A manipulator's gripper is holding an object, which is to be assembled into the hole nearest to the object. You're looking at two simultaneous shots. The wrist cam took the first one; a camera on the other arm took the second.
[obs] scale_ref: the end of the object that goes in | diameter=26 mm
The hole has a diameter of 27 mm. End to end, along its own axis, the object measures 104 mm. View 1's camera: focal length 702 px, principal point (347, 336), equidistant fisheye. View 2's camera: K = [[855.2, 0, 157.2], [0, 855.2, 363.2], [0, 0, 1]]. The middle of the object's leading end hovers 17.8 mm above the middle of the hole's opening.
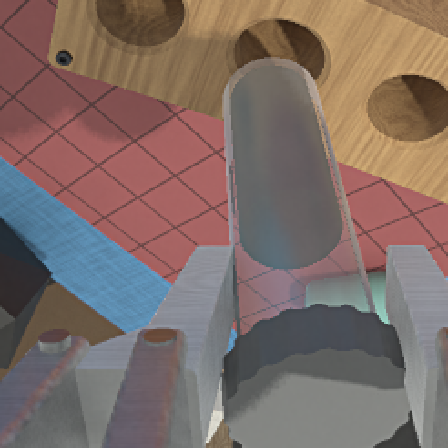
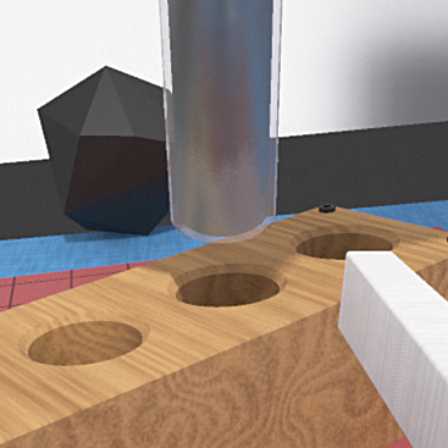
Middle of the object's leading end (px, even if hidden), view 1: (270, 98)
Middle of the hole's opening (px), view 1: (278, 61)
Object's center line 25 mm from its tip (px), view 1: (277, 147)
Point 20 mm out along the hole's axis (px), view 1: (268, 103)
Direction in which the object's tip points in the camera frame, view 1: [-0.16, -0.74, 0.65]
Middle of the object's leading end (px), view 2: (223, 217)
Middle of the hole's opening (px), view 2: (226, 284)
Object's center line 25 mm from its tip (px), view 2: (221, 124)
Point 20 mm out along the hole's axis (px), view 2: (222, 208)
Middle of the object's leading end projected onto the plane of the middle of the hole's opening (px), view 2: (227, 284)
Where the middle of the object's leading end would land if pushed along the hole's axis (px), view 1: (278, 60)
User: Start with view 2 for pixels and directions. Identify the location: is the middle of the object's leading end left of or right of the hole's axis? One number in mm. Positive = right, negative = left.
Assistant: 0
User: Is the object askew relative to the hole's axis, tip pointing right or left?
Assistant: Left
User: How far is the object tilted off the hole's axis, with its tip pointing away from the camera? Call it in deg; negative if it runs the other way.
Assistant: 15.1
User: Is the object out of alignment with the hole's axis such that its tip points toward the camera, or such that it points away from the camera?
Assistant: Away
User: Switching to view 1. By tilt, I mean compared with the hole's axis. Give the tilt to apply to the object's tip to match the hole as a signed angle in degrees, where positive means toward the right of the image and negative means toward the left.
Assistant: +10.0°
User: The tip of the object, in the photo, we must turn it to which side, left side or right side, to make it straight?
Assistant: right
